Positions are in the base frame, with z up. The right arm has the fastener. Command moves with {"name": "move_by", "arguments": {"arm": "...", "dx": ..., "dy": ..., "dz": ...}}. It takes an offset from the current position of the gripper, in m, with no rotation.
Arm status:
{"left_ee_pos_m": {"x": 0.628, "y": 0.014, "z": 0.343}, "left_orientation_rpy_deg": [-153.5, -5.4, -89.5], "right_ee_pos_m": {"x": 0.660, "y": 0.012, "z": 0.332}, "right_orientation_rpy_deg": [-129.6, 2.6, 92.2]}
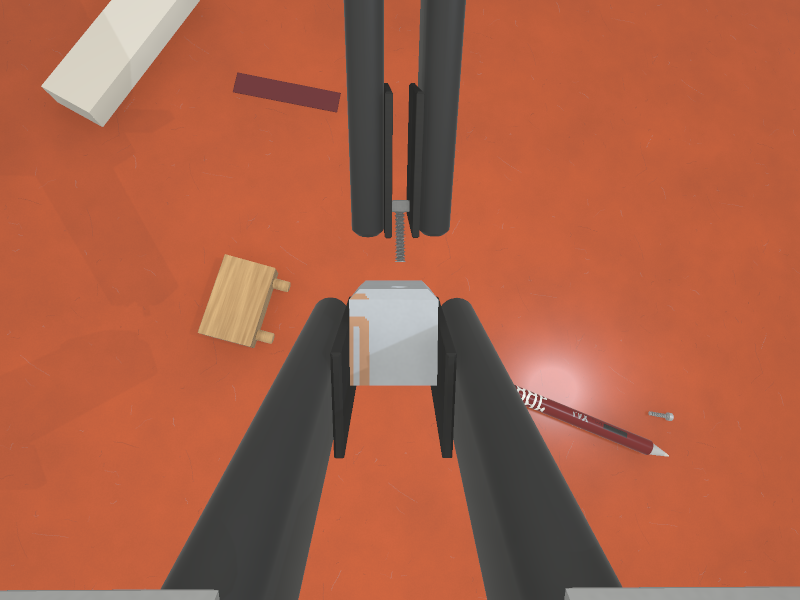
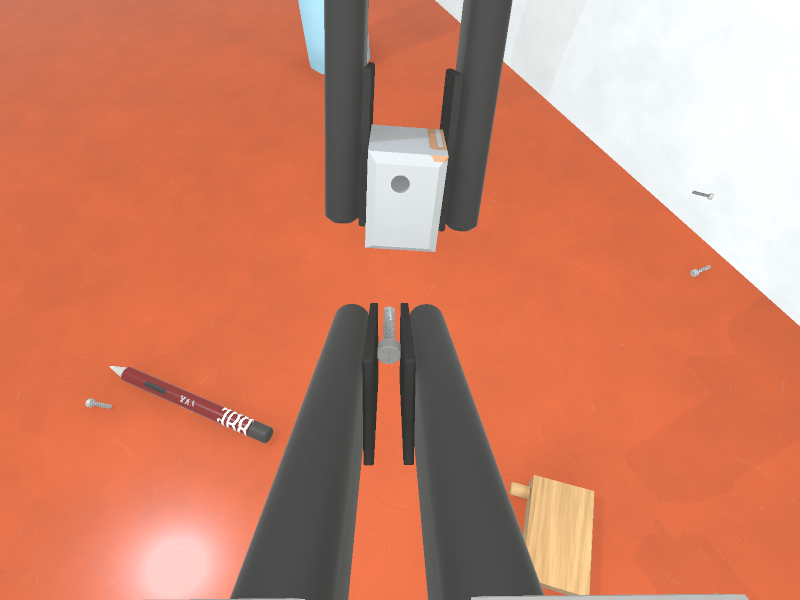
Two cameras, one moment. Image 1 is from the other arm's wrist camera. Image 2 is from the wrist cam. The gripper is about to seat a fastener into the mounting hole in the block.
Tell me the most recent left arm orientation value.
[-153.5, -5.4, -89.5]
